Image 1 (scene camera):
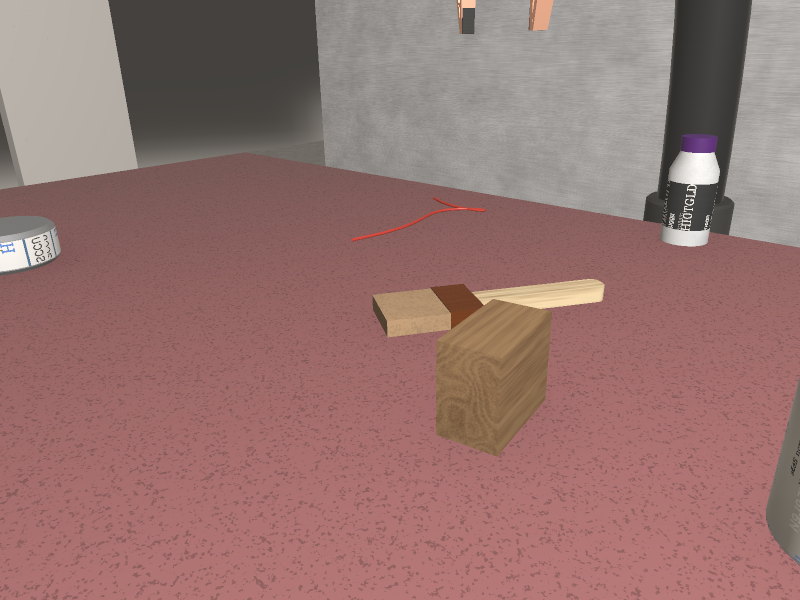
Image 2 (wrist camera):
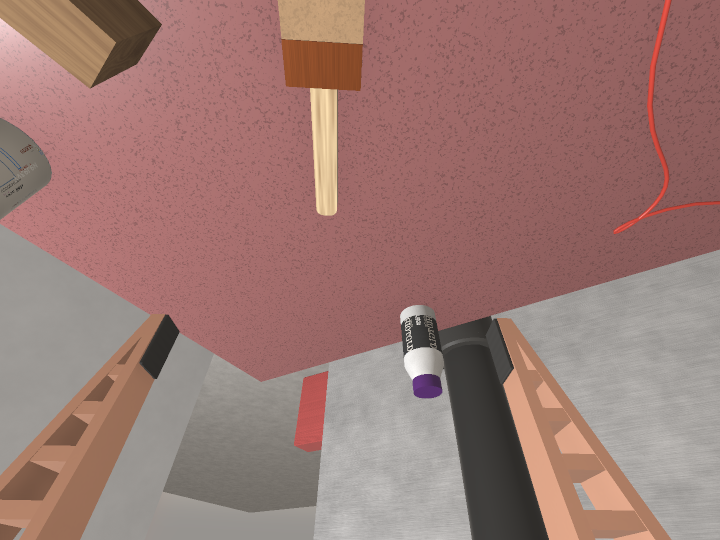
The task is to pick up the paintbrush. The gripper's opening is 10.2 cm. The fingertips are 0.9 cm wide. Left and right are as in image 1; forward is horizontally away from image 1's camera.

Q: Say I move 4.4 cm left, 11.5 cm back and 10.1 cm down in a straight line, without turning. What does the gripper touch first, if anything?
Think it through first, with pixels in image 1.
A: Path of the gripper's tip: (498, 32) to (440, 231)
Height above the table: 18.9 cm to 8.8 cm
Nothing is in the way.
Answer: Nothing
